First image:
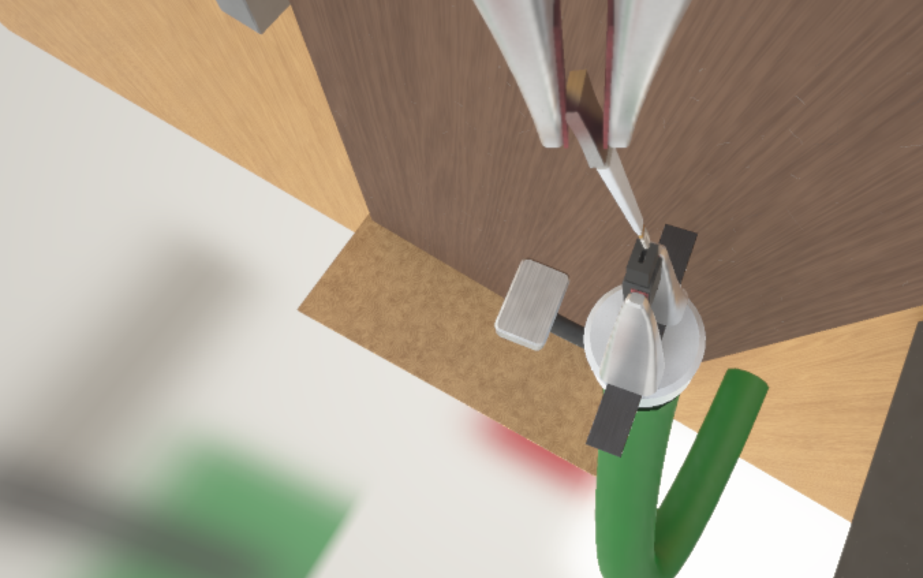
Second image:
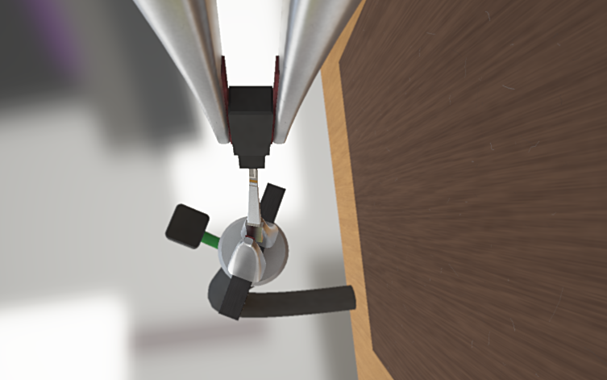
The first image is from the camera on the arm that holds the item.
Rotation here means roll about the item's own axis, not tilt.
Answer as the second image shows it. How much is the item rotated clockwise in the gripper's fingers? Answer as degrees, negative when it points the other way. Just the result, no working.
-10
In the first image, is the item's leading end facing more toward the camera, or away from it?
Away
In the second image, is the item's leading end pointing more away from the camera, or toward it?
Toward
